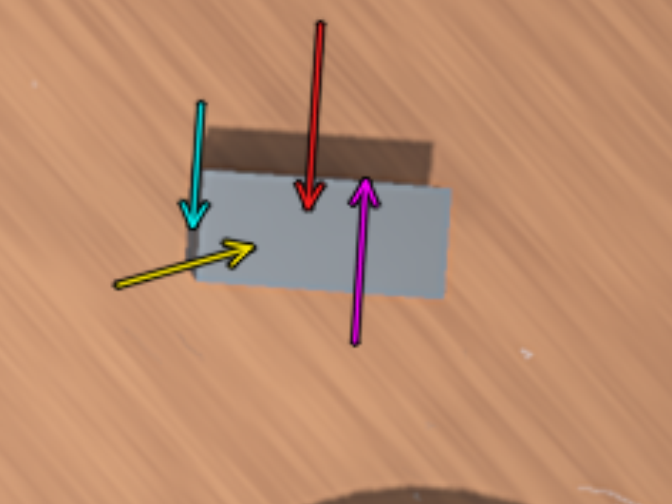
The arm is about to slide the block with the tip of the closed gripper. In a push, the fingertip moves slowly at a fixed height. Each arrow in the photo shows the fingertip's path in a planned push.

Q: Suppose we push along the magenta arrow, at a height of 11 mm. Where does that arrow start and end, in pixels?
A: From [354, 342] to [365, 181]

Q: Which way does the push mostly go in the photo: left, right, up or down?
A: up

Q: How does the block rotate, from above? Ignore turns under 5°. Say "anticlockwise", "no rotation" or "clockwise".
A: anticlockwise
